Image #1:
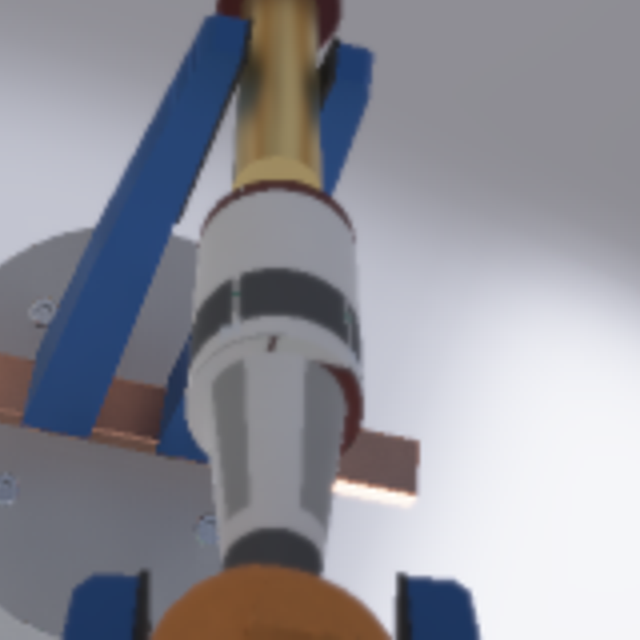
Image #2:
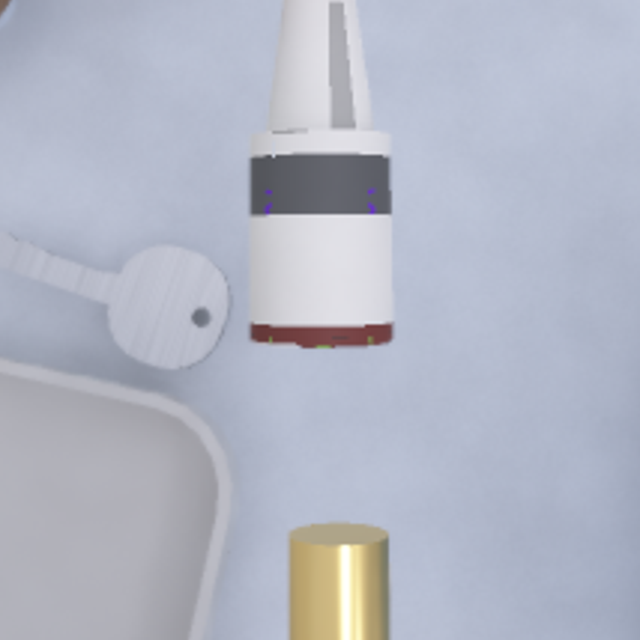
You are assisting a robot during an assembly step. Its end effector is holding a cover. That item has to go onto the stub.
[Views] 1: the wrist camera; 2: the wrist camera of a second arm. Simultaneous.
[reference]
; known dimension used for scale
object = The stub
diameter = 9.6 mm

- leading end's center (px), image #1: (277,243)
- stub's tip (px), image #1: (276,195)
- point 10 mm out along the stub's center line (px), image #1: (275,257)
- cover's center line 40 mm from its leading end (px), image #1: (272,599)
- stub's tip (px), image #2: (338,533)
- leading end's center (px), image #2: (321,341)
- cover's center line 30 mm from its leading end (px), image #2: (319,54)
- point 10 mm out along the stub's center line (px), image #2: (337,425)
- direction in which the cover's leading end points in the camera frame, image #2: [0.00, 0.99, -0.16]
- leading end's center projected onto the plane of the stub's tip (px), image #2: (322,517)
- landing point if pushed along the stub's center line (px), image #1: (278,136)
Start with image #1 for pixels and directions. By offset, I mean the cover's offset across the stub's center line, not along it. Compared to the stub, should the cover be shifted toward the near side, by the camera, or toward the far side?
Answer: Toward the far side, 7.2 mm.
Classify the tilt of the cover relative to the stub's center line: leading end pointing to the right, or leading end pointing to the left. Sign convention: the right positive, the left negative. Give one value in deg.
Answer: 0
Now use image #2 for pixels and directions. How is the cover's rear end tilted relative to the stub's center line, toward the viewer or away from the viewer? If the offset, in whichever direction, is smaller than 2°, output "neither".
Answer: neither
